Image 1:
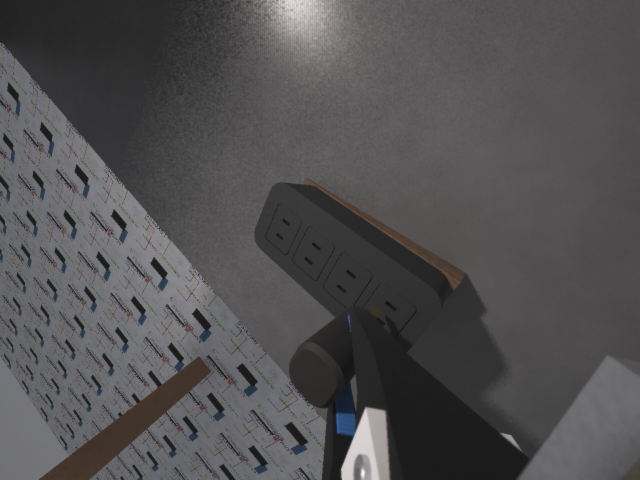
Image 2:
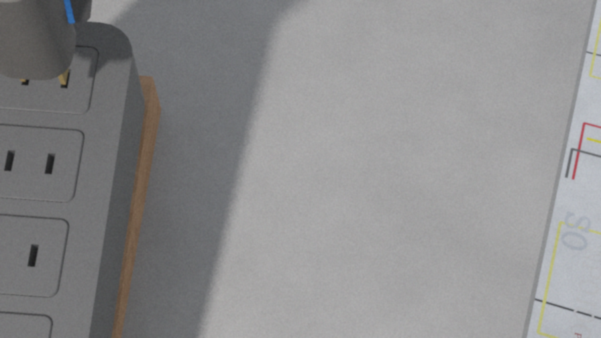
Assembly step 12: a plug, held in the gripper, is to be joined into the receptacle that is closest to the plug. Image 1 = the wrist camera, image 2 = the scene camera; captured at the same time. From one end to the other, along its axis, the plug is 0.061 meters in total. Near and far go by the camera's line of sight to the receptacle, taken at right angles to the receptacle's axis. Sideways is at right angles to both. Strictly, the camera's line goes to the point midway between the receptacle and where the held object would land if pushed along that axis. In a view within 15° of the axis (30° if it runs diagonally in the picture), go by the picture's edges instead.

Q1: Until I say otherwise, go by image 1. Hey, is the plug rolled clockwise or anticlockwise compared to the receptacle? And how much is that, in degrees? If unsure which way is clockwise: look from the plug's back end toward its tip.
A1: 0°
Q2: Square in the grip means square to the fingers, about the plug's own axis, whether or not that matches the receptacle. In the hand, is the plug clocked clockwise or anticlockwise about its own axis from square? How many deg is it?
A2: 14° clockwise
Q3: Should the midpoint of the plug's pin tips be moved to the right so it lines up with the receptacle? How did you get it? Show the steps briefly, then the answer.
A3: Tip at [371, 317], receptacle at [385, 313]
Gap along the axis ≈ 9.7 mm
Pushed straight in, it lands at [377, 311]
Its miss has a component of 8.1 px to the left
Scale that way ≈ 1.65 px/mm
Offset = 8.1 / 1.65 = 4.9 mm
Final answer: Yes
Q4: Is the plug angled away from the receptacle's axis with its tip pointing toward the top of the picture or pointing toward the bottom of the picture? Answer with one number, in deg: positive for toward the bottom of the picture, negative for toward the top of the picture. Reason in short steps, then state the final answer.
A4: Tip at [371, 317]
50 mm back along its center line: [326, 362]
If it were straight, that would be at [326, 362]
The difference has a component of 0.1 px toward the bottom of the picture
At about 2.22 px/mm, that's 0.1 / 2.22 = 0.0 mm
Its back end leans asin(0.0 / 50) = 0° that way
Final answer: 0
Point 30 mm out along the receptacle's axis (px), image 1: [365, 335]
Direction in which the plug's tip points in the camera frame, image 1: [0.54, -0.12, 0.83]
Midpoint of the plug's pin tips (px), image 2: [45, 74]
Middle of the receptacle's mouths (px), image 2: [46, 77]
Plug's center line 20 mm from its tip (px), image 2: [31, 41]
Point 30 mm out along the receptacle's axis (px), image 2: [26, 28]
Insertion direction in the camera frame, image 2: [-0.03, 0.40, 0.92]
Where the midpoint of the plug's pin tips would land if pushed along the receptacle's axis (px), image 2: [51, 89]
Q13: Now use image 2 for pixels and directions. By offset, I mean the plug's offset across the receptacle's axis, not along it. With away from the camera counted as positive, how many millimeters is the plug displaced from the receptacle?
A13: -4.9 mm
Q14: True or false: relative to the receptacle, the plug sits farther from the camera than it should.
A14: False
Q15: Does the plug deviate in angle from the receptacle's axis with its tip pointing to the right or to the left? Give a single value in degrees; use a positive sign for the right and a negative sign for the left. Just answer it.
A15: 0
